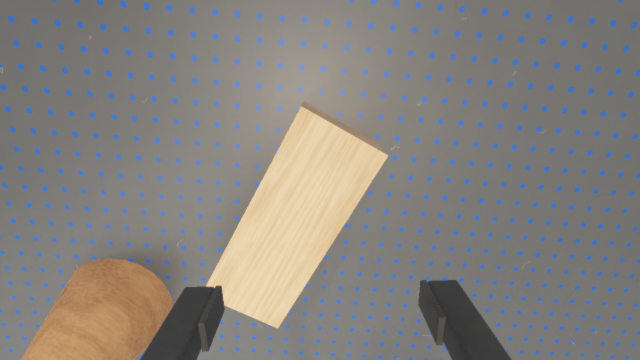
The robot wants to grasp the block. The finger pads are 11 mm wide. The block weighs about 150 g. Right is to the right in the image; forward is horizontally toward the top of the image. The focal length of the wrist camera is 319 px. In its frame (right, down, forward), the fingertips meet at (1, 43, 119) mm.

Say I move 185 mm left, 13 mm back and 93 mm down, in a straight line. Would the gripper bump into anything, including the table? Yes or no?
No

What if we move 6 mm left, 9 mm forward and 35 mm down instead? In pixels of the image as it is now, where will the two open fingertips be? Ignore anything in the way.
(229, 232) and (385, 228)

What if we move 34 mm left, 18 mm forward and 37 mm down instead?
(168, 213) and (324, 209)

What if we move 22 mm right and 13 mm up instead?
(278, 322) and (496, 317)
